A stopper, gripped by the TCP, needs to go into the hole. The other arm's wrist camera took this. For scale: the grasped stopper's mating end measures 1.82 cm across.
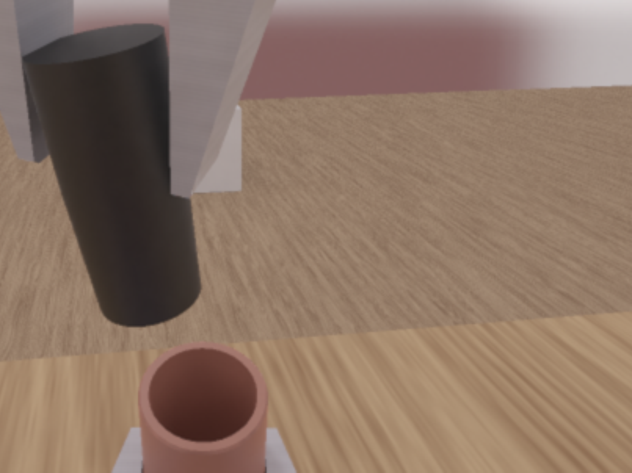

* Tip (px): [150, 293]
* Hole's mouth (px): [202, 391]
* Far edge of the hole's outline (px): [199, 348]
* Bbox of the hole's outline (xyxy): [148, 348, 257, 442]
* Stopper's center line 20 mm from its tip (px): [123, 174]
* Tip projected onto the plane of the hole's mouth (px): [157, 399]

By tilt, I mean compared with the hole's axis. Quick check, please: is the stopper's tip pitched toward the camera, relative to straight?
Yes

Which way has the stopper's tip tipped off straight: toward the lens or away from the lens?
Toward the lens, by 10°.

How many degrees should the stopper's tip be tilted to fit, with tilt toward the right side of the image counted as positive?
-8°

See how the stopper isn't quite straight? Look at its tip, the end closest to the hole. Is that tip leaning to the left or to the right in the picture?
Right

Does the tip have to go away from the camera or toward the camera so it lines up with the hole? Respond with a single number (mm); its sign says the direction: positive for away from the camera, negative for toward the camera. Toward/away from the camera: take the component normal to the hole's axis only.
1.0

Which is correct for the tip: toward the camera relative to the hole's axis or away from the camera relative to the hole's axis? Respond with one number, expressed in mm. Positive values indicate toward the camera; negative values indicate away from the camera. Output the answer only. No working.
1.0
